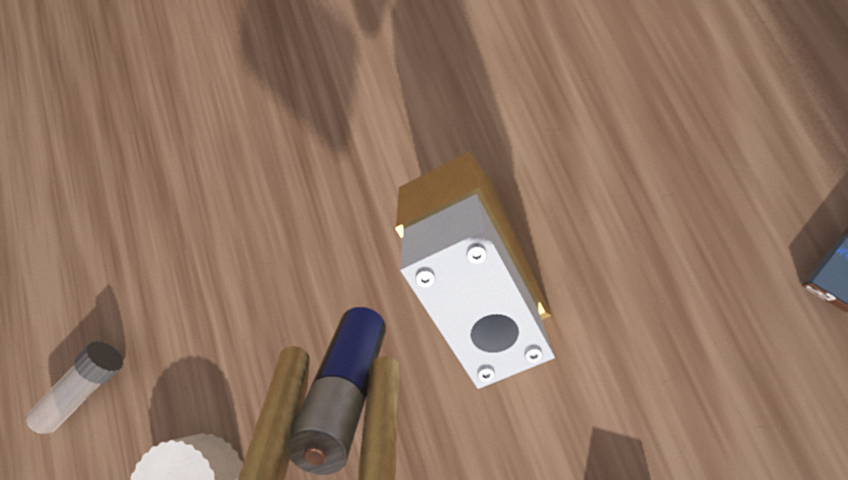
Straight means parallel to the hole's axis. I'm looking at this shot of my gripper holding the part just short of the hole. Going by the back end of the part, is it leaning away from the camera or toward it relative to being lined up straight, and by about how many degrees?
Toward the camera, 3°

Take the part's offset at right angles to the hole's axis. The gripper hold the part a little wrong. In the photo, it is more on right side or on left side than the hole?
Left side

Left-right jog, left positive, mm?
-41.2 mm

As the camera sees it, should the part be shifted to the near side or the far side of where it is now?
the far side

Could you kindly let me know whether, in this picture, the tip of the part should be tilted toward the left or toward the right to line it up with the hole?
The tip should be tilted toward the left.

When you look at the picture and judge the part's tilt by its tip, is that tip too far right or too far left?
The tip is too far right.
